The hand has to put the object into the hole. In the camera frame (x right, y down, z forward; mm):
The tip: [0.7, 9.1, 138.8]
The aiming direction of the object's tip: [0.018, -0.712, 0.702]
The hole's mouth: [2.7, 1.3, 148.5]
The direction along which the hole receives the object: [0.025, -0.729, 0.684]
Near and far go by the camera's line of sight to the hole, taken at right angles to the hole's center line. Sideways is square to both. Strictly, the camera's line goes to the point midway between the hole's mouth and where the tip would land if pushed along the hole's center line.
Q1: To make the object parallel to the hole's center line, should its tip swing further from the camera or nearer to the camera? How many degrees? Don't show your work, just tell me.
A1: 1° nearer

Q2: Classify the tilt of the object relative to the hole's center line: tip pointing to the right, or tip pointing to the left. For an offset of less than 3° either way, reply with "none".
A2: none

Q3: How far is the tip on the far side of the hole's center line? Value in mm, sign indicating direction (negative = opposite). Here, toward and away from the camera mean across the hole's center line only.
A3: -2
